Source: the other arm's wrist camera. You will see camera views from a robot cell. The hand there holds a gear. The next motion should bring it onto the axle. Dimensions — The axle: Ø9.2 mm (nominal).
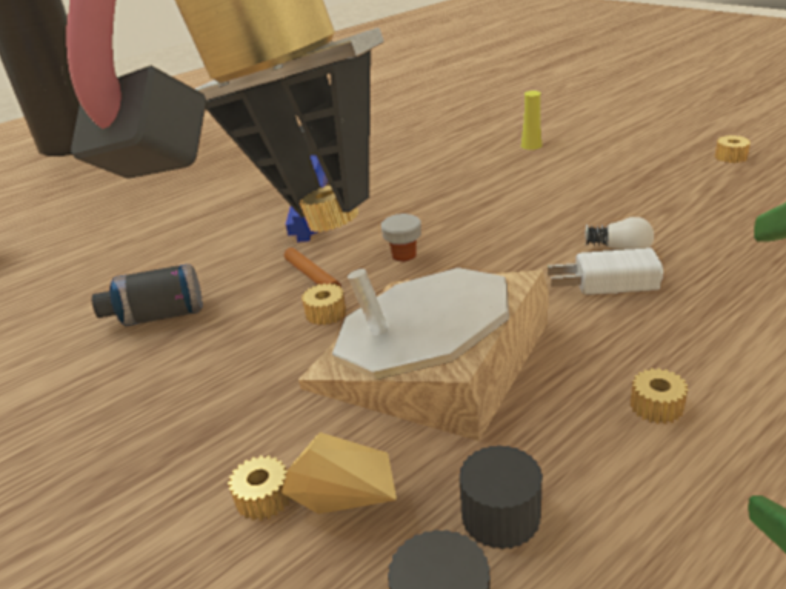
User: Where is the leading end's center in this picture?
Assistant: [334, 220]

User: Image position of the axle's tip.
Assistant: [356, 273]

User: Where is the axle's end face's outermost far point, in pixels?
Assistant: [355, 270]

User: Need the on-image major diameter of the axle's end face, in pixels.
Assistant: 19

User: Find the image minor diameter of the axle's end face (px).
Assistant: 7

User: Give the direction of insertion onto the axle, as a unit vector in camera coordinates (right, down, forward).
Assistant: [0.32, 0.84, 0.45]

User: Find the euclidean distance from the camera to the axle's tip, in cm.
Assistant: 34.1 cm

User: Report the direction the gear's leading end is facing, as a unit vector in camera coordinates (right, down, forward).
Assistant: [0.27, 0.83, 0.49]

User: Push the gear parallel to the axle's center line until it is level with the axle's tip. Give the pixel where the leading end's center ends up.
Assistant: [356, 273]
